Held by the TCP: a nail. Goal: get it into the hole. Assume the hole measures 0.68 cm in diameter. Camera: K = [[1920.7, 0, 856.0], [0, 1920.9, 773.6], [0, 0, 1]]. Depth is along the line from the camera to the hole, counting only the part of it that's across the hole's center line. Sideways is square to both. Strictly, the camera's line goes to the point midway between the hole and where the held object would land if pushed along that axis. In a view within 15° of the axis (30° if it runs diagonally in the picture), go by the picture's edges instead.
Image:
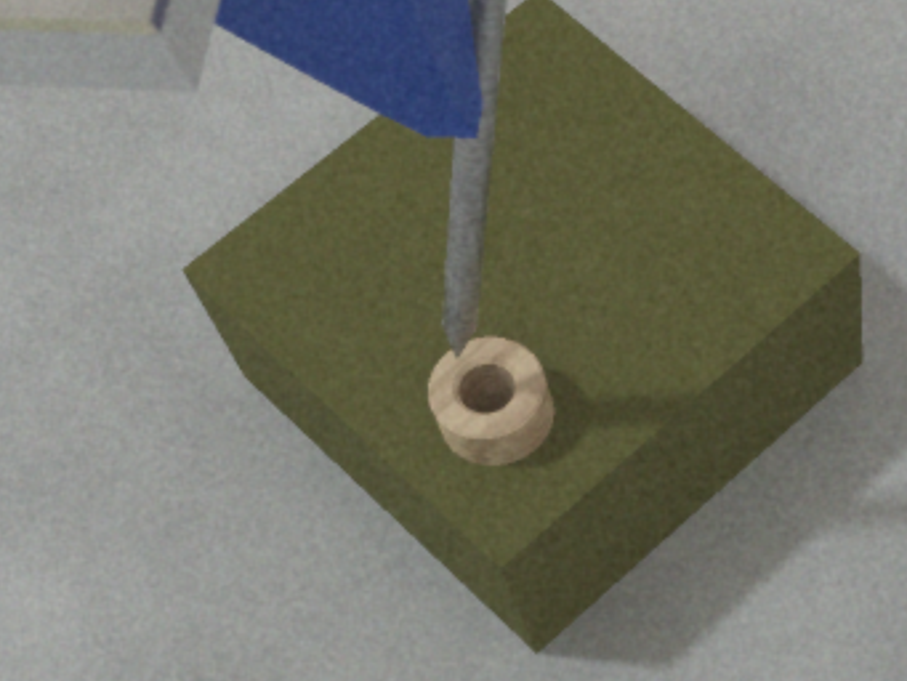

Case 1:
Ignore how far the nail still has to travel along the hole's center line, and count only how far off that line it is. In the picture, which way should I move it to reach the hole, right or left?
right
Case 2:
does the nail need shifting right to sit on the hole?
yes
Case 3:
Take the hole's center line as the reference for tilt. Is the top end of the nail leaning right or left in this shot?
Right.
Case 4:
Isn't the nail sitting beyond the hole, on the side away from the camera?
Yes
